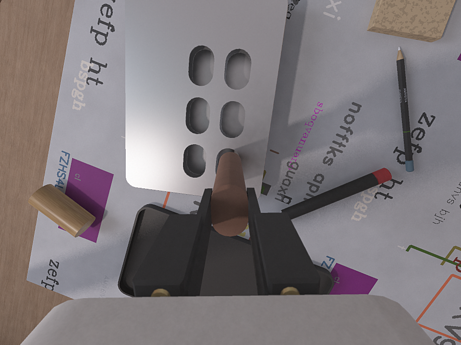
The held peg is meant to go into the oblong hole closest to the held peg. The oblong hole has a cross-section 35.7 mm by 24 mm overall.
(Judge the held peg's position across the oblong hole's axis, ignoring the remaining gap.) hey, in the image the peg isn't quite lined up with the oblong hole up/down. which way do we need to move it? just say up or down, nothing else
up
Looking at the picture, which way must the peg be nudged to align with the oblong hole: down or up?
Up
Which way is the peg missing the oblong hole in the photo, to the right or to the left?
It's missing it to the right.
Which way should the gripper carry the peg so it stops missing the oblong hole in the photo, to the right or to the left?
It should carry it to the left.
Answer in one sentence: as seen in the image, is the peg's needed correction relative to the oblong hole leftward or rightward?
Its needed correction is leftward.
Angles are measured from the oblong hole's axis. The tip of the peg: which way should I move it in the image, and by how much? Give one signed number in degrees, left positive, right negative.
-5.3°
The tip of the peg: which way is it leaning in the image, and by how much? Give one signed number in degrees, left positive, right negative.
5.3°
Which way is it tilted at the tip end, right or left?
left
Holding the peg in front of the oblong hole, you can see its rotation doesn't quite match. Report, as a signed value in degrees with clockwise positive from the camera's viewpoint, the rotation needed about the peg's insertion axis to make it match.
+7.3 degrees
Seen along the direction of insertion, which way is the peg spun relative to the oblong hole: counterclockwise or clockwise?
It's spun counterclockwise.
